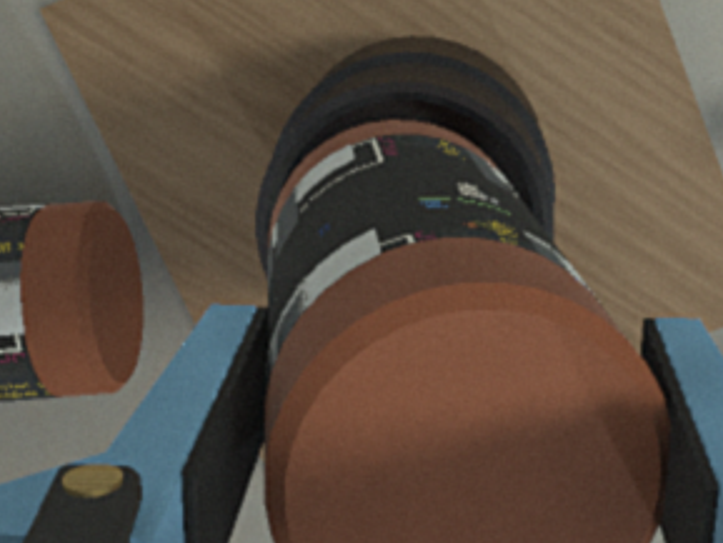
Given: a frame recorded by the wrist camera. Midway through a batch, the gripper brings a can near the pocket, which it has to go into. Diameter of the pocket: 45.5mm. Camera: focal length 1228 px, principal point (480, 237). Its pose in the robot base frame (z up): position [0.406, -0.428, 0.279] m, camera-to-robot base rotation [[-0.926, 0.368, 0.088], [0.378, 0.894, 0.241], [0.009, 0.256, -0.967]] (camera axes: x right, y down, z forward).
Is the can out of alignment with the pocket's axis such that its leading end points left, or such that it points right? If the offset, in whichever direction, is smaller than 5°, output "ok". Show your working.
Leading end at (395, 241)
50 mm back along its center line: (431, 352)
If it were straight, that would be at (372, 344)
The difference has a component of 58.9 px right
At about 7.97 px/mm, that's 58.9 / 7.97 = 7.4 mm
Its rear end leans asin(7.4 / 50) = 9° that way, so its leading end points left
Final answer: Left

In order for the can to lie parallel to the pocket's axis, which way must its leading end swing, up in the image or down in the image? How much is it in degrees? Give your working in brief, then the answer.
Leading end at (395, 241)
50 mm back along its center line: (431, 352)
If it were straight, that would be at (372, 344)
The difference has a component of 8.8 px down in the image
At about 7.52 px/mm, that's 8.8 / 7.52 = 1.2 mm
Its rear end leans asin(1.2 / 50) = 1° that way, so its leading end points up in the image
Final answer: 1° down

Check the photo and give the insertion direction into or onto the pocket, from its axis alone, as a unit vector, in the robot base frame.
[0.00, 0.00, -1.00]

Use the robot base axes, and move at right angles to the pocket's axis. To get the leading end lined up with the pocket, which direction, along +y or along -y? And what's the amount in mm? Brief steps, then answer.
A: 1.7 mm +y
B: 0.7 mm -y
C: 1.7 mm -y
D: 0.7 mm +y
Move right ≈ 0.9 mm, along [-0.93, 0.38, 0.00]
Move down in the image ≈ 1.5 mm, along [0.38, 0.93, 0.00]
y: 0.9 × 0.38 + 1.5 × 0.93 = 1.7 mm
Final answer: A

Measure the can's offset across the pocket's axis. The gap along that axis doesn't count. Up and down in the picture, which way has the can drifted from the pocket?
Up

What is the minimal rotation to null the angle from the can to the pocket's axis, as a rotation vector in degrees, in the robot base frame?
[4, 7, 0]

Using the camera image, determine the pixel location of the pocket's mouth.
(405, 230)

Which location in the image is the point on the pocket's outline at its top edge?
(403, 101)

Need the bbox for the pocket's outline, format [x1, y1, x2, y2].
[275, 101, 534, 352]

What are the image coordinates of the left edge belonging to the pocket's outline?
(275, 230)

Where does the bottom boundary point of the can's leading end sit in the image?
(397, 346)

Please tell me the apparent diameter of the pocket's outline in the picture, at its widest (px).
260

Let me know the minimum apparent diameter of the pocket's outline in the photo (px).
249

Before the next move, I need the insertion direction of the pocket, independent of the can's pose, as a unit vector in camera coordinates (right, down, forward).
[-0.01, -0.26, 0.97]

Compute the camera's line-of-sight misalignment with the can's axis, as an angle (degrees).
17

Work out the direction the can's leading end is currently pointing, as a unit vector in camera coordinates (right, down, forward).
[-0.16, -0.28, 0.95]

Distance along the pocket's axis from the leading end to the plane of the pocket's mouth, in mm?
Can't tell exactly from nearly end-on: roughly 8 to 31 mm. A look from the side would help.

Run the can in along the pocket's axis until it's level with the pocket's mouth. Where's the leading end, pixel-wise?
(399, 222)
